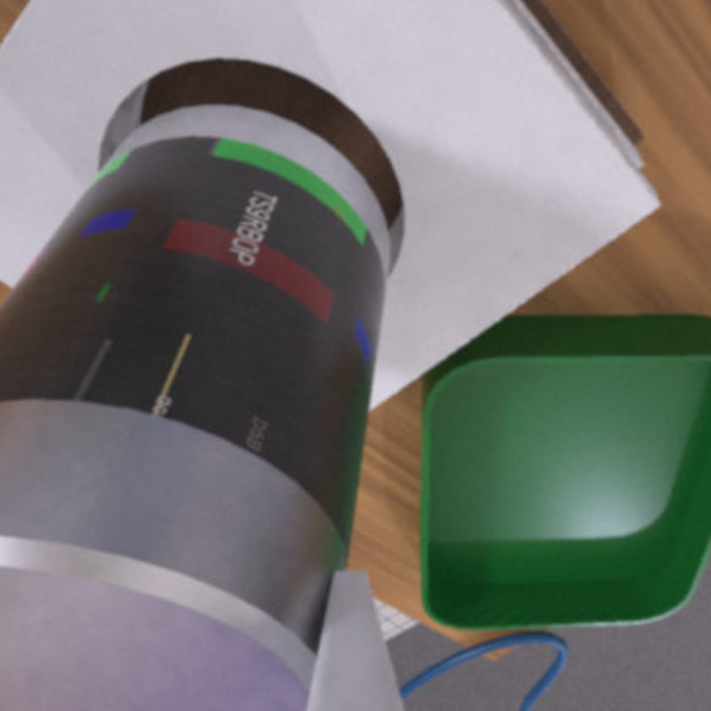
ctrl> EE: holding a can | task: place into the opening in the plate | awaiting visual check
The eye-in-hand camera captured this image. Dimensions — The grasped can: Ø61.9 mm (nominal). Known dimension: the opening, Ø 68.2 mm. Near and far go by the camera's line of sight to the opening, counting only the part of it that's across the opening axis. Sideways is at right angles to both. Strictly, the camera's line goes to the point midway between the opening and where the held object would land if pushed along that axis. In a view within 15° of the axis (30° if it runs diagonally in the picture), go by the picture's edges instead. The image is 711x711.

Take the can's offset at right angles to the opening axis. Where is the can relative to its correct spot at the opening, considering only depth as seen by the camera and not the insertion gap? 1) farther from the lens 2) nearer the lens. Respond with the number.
1

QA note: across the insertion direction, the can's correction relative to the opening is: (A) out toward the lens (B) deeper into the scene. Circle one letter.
A

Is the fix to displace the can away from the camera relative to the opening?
No

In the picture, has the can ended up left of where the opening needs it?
No

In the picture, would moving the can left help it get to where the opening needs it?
Yes

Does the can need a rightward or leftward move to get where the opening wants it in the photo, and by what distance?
Leftward, 1.1 mm

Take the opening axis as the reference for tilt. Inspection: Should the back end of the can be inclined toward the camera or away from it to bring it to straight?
The back end should be inclined 2.7° toward the camera.
